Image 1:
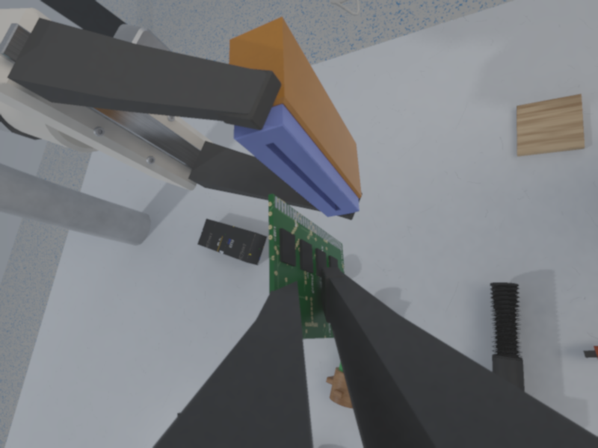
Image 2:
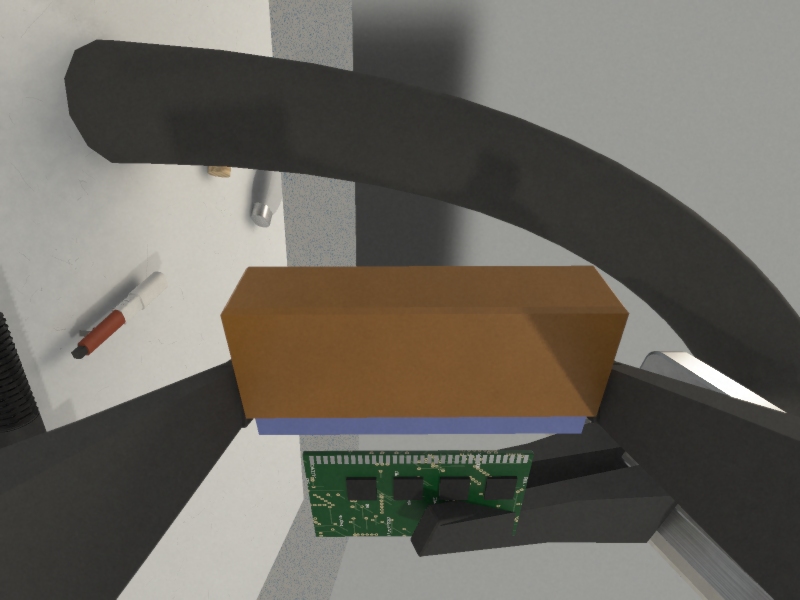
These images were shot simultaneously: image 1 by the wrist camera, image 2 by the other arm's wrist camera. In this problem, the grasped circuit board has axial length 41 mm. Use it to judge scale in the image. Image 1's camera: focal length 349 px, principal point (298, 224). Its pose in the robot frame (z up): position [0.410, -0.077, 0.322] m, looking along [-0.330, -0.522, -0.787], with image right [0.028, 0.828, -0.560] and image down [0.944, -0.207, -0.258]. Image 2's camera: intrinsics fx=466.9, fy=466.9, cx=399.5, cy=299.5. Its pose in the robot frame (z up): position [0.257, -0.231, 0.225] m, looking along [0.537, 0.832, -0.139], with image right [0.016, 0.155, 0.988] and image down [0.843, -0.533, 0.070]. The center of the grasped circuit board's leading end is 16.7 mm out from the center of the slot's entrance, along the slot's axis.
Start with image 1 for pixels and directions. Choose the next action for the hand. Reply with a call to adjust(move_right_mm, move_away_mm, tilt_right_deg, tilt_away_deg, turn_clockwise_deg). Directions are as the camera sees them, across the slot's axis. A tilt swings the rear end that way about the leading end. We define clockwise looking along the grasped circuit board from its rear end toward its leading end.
adjust(0.1, 0.1, 0, 0, 0)

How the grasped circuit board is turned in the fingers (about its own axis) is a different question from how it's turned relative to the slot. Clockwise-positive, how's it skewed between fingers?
-25°
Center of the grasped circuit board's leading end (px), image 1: (313, 224)
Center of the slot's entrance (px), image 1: (311, 184)
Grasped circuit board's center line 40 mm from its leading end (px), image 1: (319, 334)
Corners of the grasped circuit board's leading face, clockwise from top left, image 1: (270, 195), (274, 194), (341, 242), (338, 243)
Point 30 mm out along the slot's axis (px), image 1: (315, 258)
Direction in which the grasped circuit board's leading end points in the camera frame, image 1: [-0.04, -0.95, 0.31]
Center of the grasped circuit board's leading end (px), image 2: (418, 452)
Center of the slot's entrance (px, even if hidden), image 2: (419, 410)
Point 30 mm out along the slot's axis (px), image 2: (416, 481)
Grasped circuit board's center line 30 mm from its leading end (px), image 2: (416, 514)
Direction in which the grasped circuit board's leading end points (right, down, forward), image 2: [0.00, -0.84, -0.54]
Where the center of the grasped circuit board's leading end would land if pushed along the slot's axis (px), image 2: (419, 410)
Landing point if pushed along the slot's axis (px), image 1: (311, 184)
